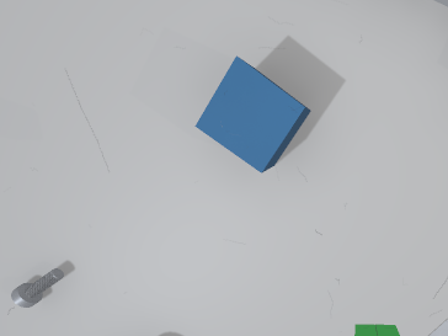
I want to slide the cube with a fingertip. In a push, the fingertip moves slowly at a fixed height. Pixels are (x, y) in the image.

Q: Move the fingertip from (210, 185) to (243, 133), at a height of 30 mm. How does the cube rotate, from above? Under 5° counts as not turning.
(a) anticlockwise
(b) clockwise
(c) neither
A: c
